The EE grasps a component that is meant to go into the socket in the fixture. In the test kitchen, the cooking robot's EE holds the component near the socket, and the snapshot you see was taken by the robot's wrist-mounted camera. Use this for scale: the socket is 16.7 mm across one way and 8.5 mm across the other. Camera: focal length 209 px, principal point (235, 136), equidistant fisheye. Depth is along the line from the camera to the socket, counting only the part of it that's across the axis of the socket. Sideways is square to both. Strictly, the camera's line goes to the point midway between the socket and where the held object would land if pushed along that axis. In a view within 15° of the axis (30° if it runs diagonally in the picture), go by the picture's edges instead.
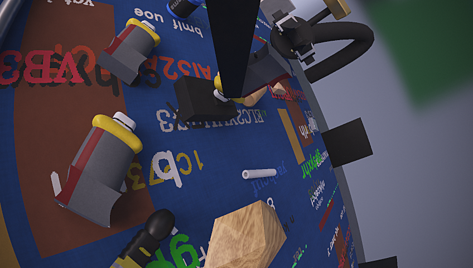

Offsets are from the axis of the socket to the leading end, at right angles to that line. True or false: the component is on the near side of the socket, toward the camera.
True

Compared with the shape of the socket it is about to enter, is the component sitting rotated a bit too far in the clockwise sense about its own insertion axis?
Yes

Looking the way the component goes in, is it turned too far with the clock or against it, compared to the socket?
With it

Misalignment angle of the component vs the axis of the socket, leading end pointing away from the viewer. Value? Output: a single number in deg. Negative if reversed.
2

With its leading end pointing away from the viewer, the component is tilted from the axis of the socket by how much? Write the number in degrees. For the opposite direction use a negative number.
2

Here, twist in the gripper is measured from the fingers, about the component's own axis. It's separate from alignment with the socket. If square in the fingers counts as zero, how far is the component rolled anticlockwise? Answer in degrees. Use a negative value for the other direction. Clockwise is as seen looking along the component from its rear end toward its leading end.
0

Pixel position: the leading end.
(219, 96)

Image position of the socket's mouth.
(223, 97)

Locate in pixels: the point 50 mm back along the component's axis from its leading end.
(267, 67)

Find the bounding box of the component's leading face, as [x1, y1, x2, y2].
[213, 90, 225, 101]

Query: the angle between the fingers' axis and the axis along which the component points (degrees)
46°

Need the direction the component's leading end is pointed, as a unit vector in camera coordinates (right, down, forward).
[-0.73, 0.33, 0.60]

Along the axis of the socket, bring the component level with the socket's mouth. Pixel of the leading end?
(218, 97)
